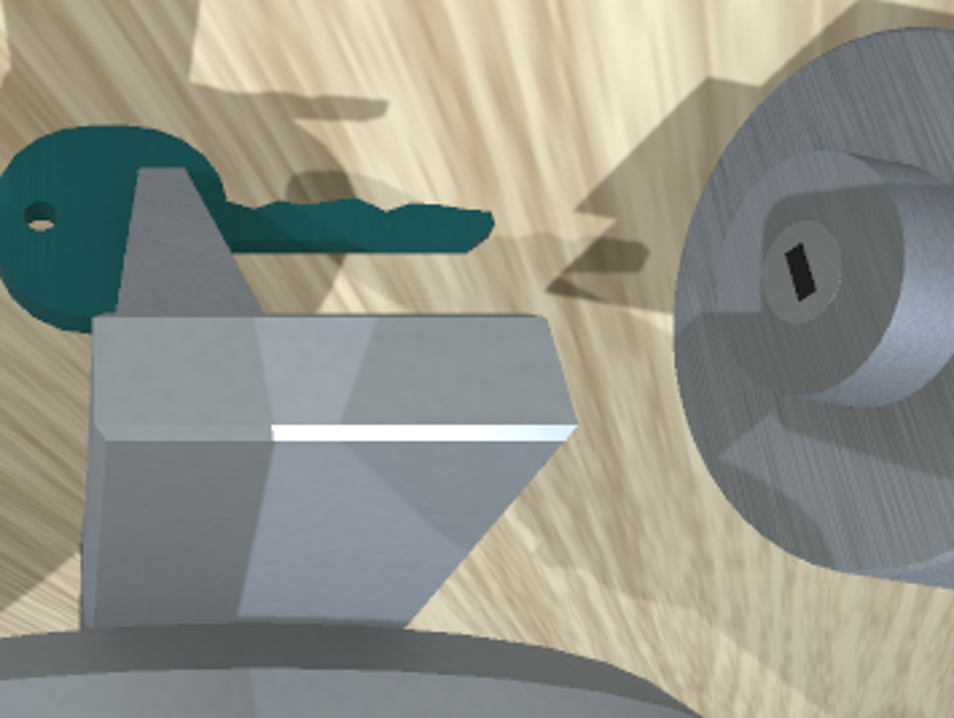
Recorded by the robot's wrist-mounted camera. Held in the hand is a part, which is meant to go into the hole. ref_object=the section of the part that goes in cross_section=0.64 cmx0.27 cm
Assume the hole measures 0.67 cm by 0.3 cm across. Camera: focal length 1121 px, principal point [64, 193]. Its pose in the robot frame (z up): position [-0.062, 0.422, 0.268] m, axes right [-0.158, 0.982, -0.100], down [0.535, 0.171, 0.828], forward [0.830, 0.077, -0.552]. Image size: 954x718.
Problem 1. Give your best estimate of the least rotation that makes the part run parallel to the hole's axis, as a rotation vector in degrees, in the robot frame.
[6, 0, -9]
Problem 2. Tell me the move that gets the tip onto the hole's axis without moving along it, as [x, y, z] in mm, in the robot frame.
[-0.6, 0.0, -0.7]
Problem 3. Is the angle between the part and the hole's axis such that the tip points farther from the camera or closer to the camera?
closer
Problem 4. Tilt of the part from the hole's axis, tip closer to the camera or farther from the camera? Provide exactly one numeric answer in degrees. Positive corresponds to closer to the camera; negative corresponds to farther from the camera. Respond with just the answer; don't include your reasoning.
4
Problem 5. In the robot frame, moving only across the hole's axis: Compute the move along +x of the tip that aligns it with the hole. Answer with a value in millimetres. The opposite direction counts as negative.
-0.6
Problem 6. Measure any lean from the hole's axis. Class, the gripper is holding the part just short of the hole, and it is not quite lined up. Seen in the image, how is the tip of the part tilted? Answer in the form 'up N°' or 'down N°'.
up 10°
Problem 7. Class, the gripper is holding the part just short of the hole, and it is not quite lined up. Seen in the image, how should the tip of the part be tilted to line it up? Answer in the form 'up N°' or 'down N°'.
down 10°
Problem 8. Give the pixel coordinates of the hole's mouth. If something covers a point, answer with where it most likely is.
[800, 271]
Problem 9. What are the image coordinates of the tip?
[489, 224]
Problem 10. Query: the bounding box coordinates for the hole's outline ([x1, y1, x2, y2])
[784, 241, 817, 302]
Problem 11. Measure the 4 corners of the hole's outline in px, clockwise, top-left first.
[784, 253], [802, 241], [817, 290], [799, 302]
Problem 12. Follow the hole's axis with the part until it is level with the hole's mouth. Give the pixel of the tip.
[798, 279]
